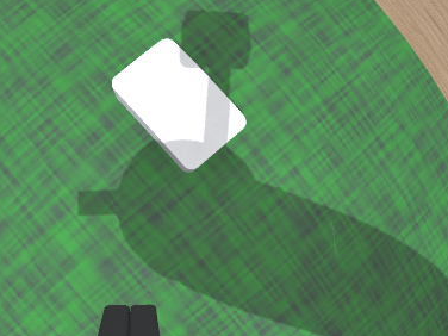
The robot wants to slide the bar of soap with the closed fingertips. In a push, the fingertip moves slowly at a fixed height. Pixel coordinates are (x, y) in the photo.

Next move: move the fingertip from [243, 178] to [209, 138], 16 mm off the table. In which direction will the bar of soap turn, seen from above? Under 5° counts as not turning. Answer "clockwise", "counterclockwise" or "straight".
straight
